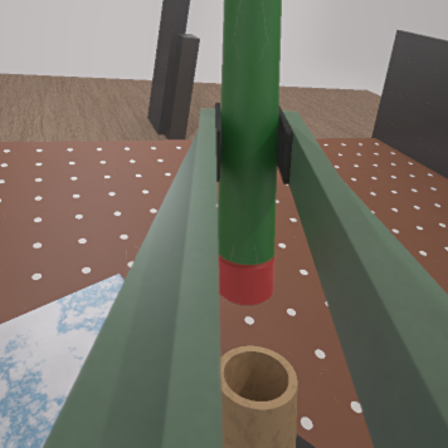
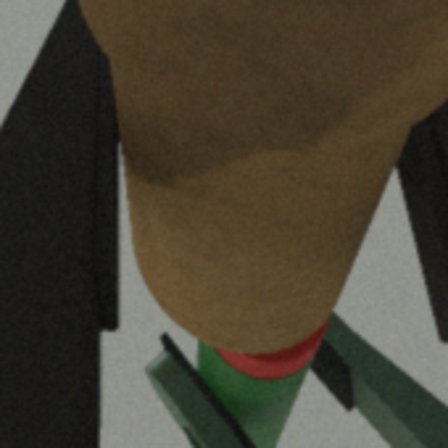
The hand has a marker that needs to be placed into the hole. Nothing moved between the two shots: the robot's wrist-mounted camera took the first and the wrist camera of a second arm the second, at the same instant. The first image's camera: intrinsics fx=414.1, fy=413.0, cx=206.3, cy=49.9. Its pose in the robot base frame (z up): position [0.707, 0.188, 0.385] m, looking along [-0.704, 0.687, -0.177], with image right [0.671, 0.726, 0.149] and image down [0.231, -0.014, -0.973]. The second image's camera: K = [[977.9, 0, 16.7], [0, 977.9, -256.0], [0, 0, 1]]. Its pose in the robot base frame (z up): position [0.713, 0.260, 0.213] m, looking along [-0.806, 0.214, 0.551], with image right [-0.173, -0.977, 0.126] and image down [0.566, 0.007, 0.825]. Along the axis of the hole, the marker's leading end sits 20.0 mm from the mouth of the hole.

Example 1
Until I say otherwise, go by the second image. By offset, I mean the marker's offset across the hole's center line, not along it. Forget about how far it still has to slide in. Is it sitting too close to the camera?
No

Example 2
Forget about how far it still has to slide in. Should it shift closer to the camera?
Yes

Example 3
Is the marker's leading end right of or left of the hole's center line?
Right

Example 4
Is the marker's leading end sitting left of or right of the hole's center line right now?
Right
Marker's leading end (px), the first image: [244, 290]
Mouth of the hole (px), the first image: [256, 374]
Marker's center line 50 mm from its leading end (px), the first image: [250, 69]
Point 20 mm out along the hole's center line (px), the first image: [258, 287]
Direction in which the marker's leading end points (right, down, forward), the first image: [-0.03, 1.00, -0.01]
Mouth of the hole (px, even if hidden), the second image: [237, 231]
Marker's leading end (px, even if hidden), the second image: [265, 286]
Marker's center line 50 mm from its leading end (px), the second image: [243, 388]
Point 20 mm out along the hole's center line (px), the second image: [229, 294]
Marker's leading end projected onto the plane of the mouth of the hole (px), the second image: [279, 221]
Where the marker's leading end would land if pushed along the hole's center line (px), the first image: [241, 379]

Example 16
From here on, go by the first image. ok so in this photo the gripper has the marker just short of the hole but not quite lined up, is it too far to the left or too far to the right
too far to the left

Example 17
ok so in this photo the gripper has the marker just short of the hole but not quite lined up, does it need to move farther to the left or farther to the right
farther to the right
